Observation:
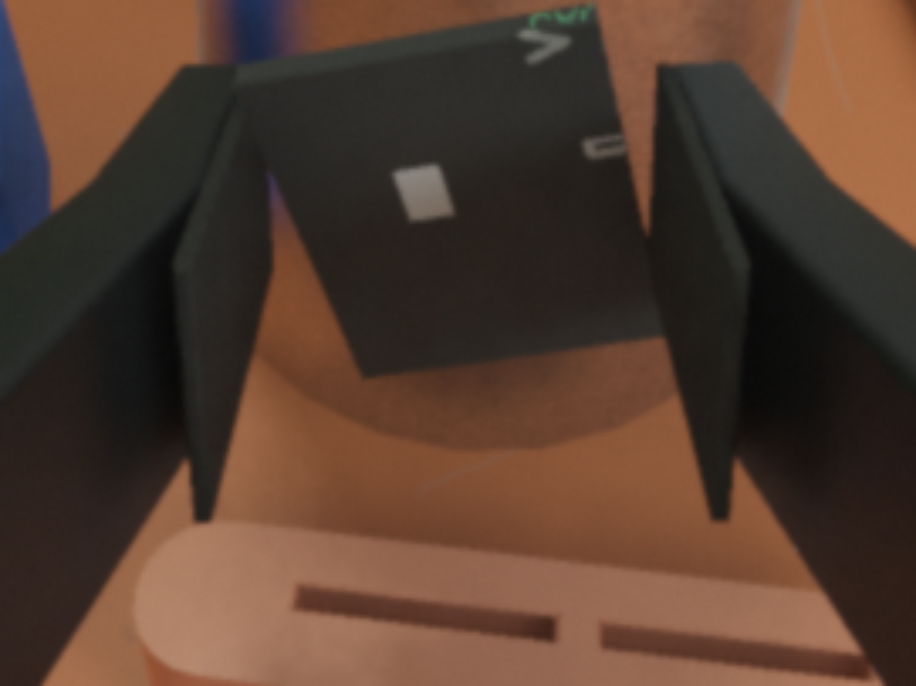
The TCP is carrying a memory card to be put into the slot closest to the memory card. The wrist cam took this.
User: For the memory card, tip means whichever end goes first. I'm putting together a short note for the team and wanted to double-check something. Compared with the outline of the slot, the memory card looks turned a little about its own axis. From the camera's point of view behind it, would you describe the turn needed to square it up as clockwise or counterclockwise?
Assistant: Clockwise

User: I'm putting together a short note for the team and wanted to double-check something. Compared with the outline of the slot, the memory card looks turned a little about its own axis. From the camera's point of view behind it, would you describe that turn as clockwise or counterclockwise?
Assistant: Counterclockwise

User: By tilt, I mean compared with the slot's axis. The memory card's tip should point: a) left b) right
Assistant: a

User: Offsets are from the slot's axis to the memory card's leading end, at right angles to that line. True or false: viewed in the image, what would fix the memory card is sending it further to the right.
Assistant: False

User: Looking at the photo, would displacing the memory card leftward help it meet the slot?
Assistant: Yes

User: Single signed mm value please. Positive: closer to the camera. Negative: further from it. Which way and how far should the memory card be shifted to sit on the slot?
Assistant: 4
